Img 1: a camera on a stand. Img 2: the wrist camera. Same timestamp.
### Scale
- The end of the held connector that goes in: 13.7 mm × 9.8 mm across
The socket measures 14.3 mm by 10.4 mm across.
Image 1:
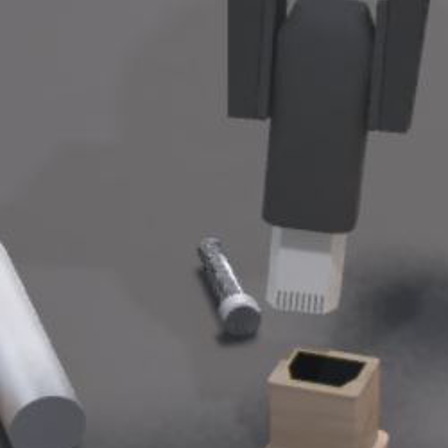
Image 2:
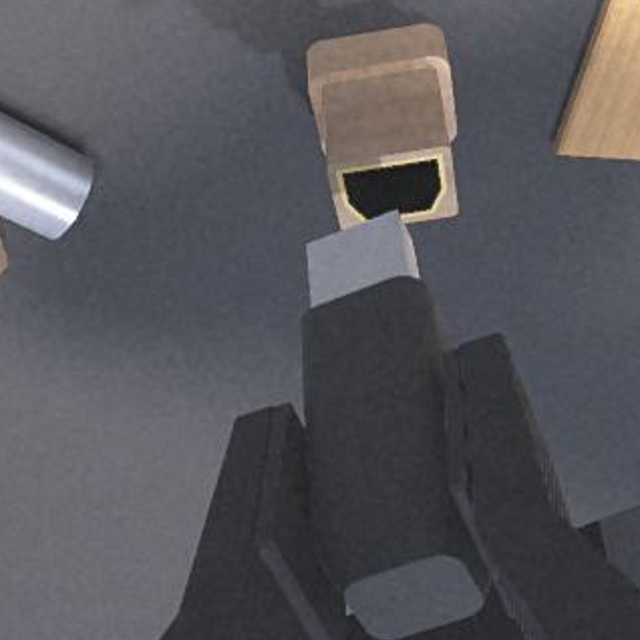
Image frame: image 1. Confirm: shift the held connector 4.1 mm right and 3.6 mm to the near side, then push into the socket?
Not yet. Tilt the held connector's tail end 6.0 degrees left and 8.6 degrees to the near side, pivoting on its leading end. Twist it 12.6 degrees clockwise, as seen from its tail end. Then make that move, and slide it straight in.
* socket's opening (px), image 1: [324, 370]
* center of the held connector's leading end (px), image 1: [302, 303]
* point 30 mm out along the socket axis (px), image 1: [322, 234]
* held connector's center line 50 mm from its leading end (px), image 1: [327, 52]
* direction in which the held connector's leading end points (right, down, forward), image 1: [-0.14, 0.94, 0.32]
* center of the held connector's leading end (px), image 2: [364, 251]
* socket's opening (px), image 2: [394, 191]
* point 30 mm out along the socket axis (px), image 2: [412, 347]
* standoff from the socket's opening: 13.2 mm
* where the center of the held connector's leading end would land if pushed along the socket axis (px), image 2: [358, 186]
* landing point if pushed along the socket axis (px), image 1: [302, 360]

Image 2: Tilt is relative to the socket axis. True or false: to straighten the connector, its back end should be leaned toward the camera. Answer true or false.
false

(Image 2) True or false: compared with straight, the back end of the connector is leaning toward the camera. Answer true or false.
true

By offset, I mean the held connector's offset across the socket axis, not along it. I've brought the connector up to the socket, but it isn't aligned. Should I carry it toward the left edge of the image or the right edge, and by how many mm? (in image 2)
The right edge, 5.2 mm

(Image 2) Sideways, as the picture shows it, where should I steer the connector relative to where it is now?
Further right
